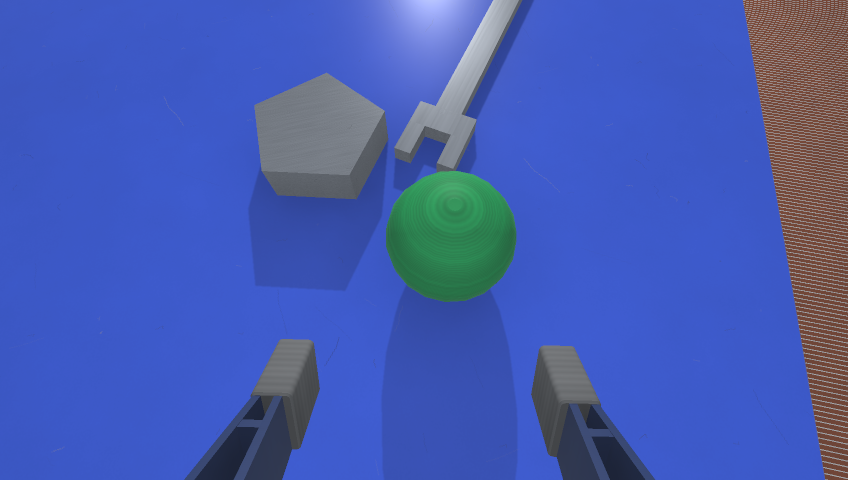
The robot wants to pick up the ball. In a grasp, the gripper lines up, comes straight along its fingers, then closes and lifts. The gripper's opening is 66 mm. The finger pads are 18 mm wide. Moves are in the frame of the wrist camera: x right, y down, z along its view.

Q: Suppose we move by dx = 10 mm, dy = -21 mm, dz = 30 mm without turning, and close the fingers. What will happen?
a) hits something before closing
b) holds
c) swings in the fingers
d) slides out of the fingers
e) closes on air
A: d
